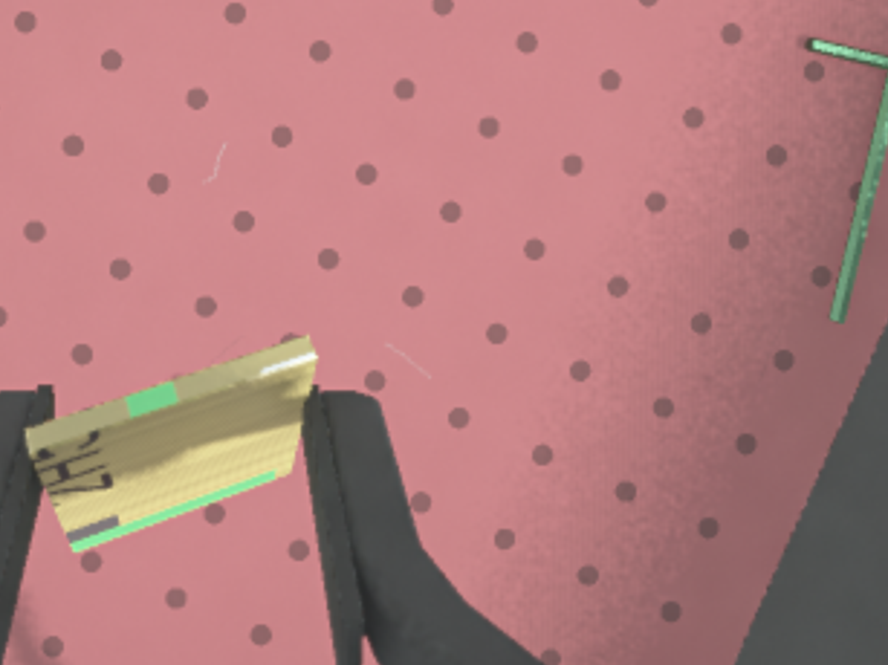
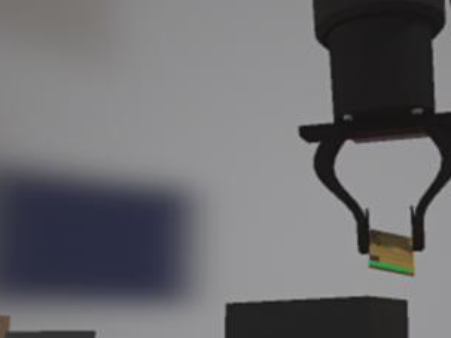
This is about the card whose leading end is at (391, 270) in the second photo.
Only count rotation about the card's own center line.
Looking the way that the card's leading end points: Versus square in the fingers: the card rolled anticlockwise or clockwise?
Anticlockwise

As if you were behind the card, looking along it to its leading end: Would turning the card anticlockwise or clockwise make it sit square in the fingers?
Clockwise
